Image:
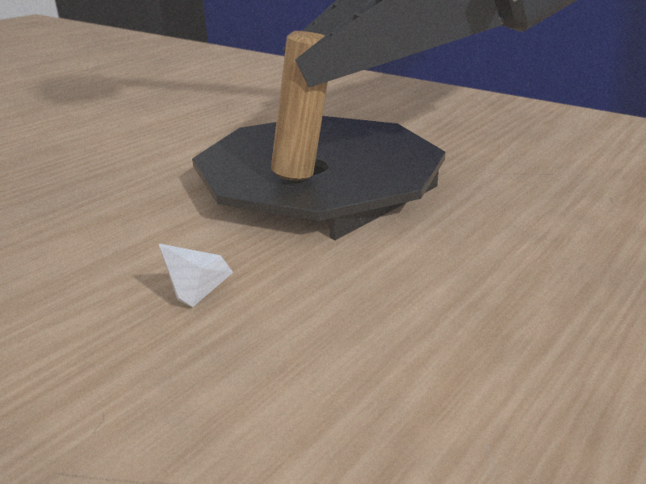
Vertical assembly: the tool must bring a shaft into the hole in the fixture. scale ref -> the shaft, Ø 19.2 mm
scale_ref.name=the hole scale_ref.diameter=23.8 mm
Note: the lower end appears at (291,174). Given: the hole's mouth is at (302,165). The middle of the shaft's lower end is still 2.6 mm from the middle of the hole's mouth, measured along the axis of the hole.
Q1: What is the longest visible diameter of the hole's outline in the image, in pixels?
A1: 50 px

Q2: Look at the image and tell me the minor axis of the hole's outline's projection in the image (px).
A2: 19 px

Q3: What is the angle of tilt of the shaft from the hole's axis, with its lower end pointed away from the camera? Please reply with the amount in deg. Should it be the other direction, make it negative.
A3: -2

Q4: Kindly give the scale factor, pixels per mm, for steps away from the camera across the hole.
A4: 0.8

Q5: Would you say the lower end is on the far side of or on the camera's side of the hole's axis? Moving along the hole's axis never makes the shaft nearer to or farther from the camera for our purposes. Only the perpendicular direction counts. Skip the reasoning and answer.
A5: camera's side

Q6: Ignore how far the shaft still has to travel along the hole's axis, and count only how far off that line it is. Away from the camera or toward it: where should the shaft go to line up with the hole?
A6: Away from it

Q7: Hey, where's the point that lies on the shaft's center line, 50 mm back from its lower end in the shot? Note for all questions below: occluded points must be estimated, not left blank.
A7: (307,61)

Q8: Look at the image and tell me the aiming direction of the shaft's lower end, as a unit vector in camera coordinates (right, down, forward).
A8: [-0.15, 0.88, 0.45]

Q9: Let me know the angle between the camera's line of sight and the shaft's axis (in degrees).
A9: 69°

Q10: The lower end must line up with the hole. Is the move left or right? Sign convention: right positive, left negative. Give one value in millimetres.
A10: 5.3

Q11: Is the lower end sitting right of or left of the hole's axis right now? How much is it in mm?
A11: left, 5.3 mm

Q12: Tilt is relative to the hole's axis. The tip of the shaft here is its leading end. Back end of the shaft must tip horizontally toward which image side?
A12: Left

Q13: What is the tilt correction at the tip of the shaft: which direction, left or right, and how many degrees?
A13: Right, 10°

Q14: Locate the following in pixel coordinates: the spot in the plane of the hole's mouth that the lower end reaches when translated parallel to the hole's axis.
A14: (291,179)

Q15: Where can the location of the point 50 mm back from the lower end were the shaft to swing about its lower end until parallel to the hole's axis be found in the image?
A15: (285,61)
